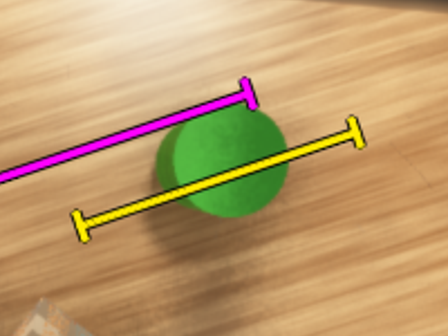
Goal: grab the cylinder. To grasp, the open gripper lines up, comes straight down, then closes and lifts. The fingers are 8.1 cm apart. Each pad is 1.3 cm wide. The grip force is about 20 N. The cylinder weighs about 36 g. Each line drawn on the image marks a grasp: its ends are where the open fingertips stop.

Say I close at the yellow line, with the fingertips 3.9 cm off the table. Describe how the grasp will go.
It's held firmly, and lifts cleanly.
